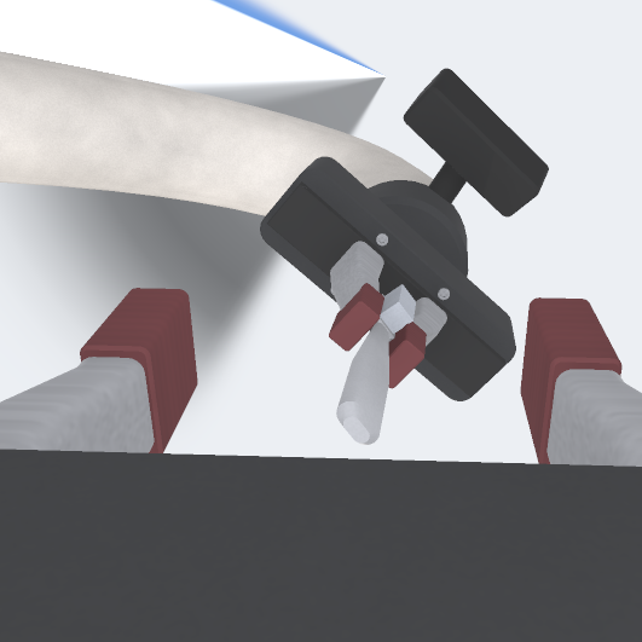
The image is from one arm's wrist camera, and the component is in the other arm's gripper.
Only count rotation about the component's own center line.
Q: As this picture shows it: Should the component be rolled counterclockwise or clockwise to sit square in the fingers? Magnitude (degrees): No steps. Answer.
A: Counterclockwise, 12 degrees
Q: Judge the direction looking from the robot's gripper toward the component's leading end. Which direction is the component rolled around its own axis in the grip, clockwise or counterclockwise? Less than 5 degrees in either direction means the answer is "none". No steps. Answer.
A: Counterclockwise
